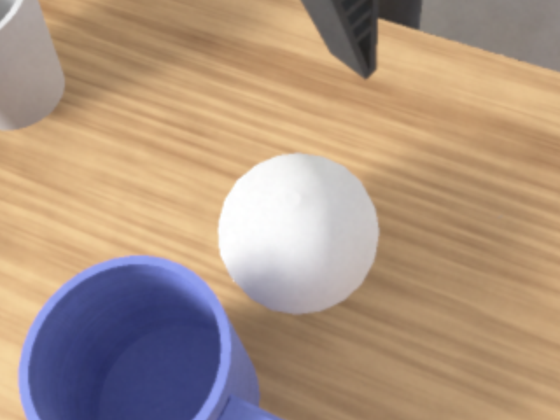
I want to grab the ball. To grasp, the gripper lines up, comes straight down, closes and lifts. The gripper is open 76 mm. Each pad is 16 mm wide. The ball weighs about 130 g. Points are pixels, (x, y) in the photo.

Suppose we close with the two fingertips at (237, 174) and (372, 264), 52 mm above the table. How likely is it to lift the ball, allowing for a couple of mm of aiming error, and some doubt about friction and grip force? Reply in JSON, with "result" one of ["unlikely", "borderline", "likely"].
{"result": "borderline"}
